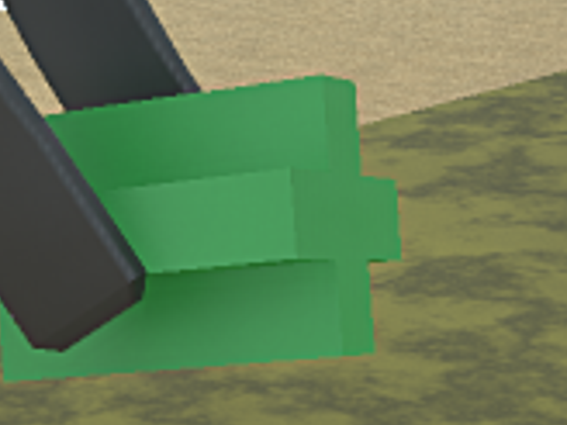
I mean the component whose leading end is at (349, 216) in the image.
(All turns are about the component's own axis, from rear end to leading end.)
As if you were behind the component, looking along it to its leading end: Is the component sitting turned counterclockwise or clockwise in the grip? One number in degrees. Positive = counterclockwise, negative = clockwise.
16
